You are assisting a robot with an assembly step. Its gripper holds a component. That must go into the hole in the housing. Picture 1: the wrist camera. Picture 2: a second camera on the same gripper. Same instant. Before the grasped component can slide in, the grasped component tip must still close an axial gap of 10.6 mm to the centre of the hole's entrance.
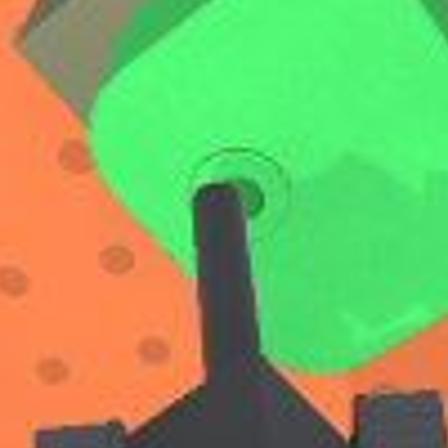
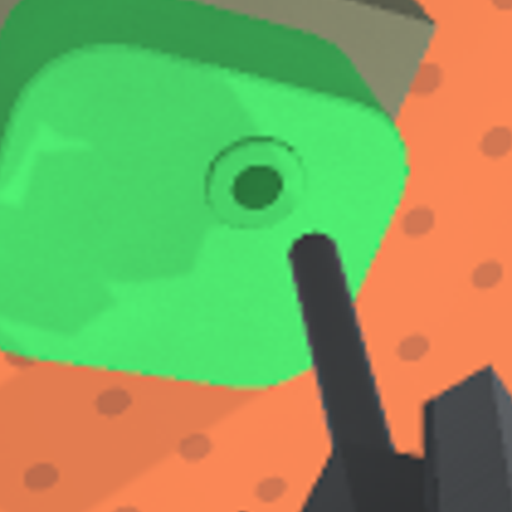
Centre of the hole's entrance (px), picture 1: (238, 199)
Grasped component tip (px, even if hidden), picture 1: (216, 202)
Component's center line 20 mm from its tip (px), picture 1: (226, 298)
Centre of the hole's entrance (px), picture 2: (257, 187)
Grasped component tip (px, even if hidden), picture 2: (312, 250)
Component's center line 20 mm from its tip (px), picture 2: (339, 356)
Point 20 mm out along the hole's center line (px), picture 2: (298, 274)
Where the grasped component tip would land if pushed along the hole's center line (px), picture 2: (290, 206)
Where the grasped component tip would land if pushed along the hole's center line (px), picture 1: (222, 161)
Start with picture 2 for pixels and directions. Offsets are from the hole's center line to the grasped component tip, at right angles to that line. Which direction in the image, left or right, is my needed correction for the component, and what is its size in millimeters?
Left, 3 mm
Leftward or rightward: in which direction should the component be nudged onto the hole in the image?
Leftward
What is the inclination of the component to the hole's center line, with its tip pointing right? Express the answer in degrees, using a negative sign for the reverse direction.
7.2
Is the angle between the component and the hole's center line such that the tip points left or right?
Right
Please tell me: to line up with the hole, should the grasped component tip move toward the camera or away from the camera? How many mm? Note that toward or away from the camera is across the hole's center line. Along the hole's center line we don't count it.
5 mm toward
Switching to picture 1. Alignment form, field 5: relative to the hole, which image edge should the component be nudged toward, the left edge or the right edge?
Right edge
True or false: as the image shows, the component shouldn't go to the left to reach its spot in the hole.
True
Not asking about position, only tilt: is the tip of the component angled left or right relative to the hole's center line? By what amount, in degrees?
7.2° left
